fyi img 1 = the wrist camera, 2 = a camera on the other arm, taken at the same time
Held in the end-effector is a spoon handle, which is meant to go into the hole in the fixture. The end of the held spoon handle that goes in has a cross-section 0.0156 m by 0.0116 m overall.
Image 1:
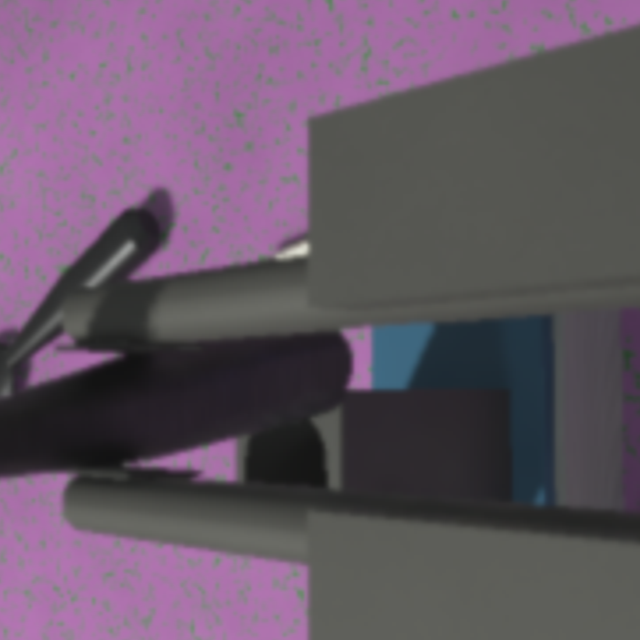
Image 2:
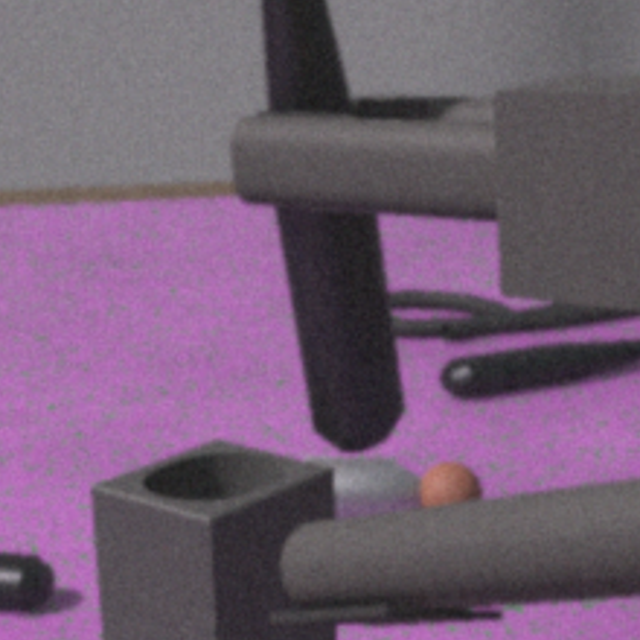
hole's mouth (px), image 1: [284, 475]
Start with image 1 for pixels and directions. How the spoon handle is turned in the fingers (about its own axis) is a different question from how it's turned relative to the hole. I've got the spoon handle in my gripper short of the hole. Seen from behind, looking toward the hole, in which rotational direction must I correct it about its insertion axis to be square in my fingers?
Counter-clockwise
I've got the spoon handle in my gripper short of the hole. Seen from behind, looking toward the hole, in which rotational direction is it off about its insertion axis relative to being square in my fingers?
Clockwise
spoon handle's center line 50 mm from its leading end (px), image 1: [80, 420]
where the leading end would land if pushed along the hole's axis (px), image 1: [351, 361]
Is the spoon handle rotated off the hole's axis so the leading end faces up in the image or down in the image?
up
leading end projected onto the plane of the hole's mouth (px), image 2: [363, 463]
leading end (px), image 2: [363, 440]
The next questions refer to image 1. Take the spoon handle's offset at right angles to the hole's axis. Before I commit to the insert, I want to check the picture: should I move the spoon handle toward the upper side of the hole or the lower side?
Move it toward the lower side in the picture.
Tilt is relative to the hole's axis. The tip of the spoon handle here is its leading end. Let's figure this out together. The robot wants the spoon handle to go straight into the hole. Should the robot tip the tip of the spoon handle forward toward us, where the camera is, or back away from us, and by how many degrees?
Back away from us, 2 degrees.
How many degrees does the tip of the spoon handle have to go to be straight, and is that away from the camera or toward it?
2°, away from the camera
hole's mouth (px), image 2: [213, 476]
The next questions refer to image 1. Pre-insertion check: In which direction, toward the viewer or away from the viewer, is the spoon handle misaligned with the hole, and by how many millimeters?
Toward the viewer, 14.8 mm
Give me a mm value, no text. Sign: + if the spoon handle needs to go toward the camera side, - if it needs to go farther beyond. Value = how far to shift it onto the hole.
-14.8
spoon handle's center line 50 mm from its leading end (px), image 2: [312, 119]
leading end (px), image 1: [336, 360]
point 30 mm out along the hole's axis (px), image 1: [149, 483]
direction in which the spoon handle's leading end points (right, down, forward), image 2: [0.14, 0.83, 0.54]
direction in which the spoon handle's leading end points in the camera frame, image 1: [0.78, -0.18, 0.60]
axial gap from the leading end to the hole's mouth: 0.0036 m
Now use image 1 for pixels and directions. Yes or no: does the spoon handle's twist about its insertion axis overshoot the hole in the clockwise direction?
Yes
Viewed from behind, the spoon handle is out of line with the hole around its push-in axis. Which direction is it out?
Clockwise
